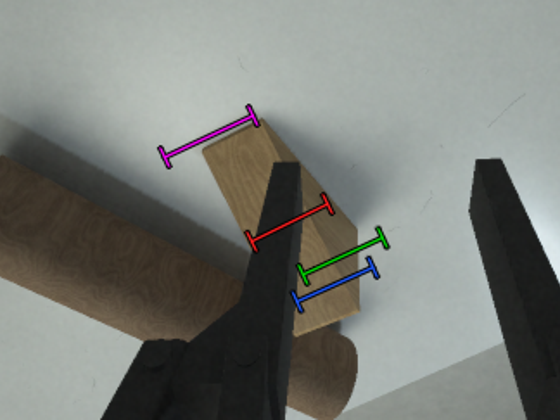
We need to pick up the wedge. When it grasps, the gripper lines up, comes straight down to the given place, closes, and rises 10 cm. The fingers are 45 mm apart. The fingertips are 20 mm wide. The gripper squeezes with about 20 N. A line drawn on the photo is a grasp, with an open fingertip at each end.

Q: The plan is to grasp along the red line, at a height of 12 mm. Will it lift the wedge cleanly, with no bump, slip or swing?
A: Yes.
